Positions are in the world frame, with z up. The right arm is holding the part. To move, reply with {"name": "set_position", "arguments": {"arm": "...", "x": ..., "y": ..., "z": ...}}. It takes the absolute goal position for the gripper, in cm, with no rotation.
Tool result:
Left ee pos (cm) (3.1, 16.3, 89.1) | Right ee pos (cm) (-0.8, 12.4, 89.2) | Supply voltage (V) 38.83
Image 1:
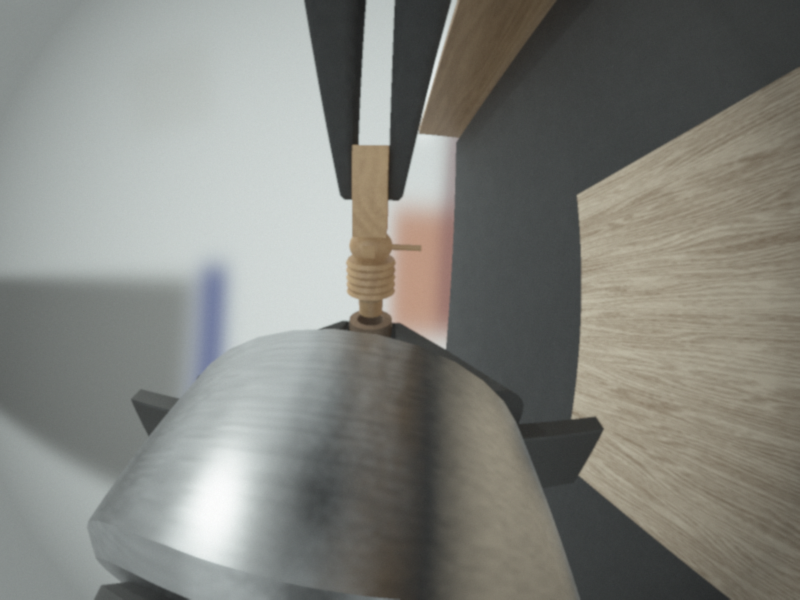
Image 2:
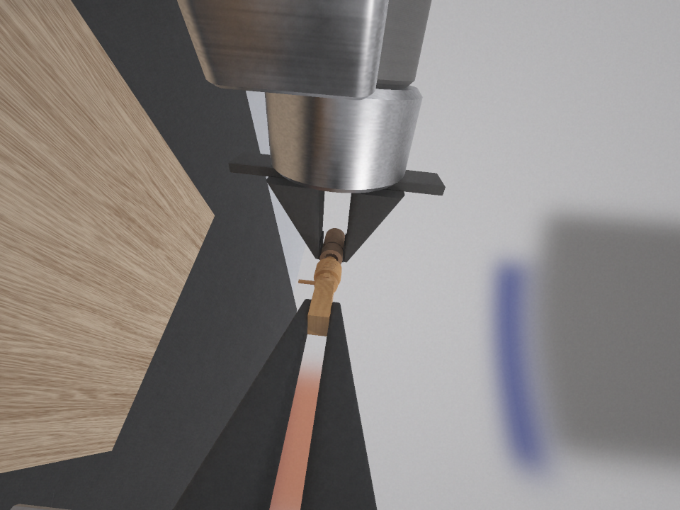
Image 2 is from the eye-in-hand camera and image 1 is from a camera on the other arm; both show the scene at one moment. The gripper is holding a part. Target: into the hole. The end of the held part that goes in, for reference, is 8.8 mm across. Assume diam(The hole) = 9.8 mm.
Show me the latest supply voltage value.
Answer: 38.83 V
